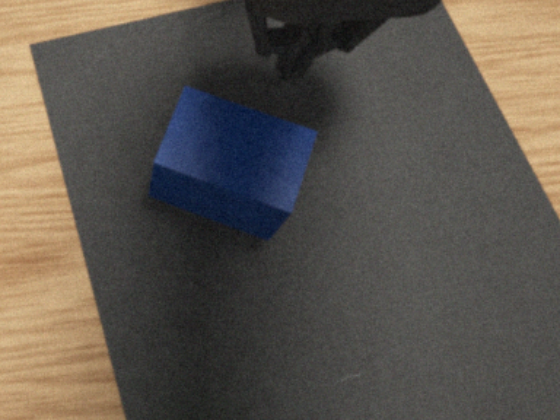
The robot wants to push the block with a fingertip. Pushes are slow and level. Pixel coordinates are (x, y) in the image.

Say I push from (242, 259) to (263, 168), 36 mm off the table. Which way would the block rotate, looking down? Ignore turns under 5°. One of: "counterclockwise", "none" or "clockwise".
counterclockwise
